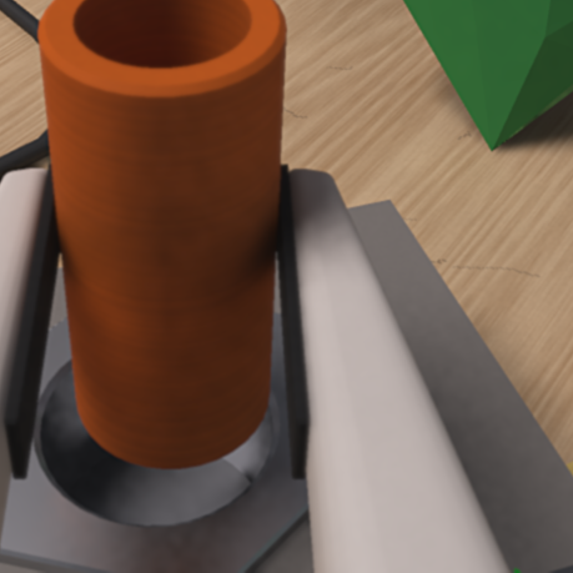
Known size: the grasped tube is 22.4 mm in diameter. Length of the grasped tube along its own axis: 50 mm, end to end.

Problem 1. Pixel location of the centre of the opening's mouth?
(156, 419)
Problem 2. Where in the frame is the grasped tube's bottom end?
(173, 388)
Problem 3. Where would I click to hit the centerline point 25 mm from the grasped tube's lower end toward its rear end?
(168, 227)
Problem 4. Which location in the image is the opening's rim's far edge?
(154, 333)
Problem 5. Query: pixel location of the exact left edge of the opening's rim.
(39, 425)
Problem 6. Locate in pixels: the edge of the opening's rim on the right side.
(272, 414)
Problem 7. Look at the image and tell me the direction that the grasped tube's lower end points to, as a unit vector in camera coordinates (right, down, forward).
[0.00, 0.80, 0.60]
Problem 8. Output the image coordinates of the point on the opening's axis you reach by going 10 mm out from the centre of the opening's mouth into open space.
(154, 363)
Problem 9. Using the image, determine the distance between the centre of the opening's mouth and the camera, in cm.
14.5 cm
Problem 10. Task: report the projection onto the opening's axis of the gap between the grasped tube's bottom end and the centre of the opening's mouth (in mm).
7
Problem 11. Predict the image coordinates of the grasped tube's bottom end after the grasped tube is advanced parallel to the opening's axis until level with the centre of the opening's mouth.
(174, 427)
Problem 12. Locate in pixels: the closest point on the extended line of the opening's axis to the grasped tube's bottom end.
(154, 380)
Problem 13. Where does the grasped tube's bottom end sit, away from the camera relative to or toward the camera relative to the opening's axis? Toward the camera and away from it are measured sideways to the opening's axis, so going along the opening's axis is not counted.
Toward
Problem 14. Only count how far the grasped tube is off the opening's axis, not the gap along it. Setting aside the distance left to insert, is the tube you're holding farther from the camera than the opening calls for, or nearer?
Nearer
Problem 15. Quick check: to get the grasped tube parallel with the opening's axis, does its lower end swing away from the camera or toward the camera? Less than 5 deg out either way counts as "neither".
neither
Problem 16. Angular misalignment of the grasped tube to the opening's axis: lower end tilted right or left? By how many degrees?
0 deg
